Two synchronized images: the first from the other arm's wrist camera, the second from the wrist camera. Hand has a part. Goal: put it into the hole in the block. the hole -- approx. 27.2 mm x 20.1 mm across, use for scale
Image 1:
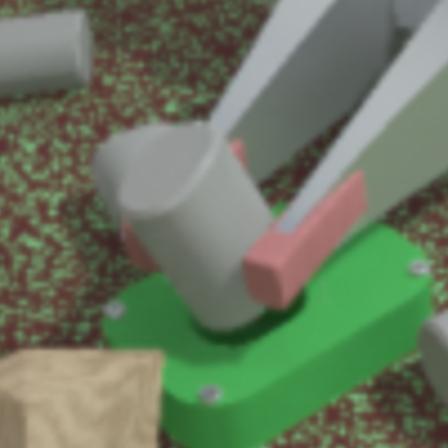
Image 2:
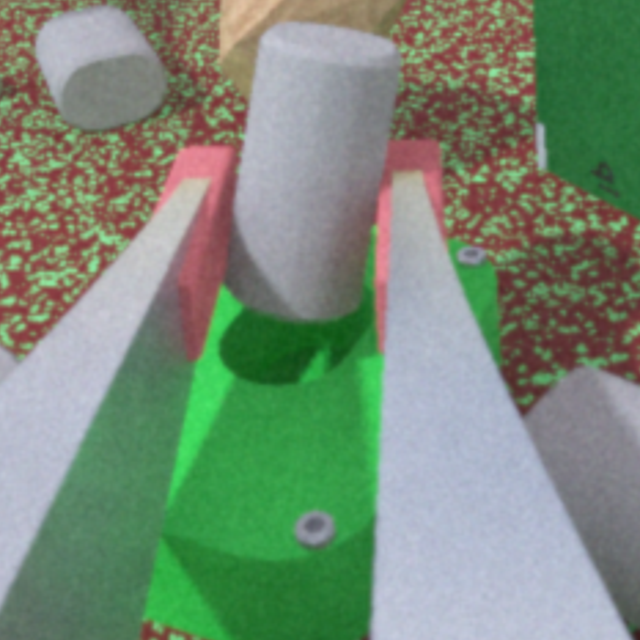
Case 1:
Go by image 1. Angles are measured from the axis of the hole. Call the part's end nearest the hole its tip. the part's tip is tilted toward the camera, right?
no

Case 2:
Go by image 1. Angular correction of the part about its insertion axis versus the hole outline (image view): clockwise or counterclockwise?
clockwise

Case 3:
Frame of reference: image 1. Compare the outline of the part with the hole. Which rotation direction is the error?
Counterclockwise

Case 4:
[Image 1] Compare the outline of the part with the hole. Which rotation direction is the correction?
Clockwise

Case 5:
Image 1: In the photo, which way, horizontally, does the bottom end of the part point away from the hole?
Right

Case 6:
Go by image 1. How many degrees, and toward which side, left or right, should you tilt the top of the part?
19.6 degrees, right
